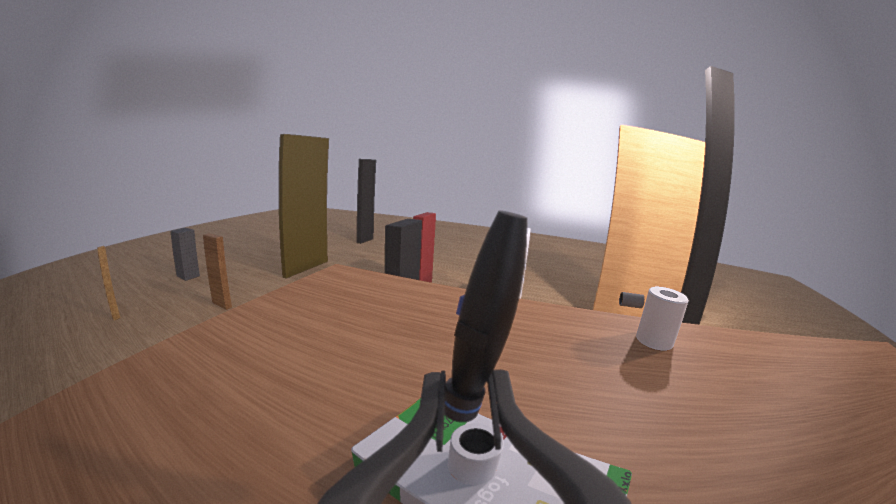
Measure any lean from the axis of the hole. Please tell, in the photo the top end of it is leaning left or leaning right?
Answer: right
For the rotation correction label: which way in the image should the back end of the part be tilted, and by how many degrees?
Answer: Left, 7°
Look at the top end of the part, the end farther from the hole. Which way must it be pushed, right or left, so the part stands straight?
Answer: Left
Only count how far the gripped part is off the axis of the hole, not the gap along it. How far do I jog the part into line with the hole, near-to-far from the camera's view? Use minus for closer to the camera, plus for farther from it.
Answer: +3 mm
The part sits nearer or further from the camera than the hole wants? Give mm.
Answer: Nearer, 3 mm.
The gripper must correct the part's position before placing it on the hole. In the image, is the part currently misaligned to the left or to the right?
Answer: To the left
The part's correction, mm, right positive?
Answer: 8 mm
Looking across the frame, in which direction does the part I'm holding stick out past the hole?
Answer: To the left.
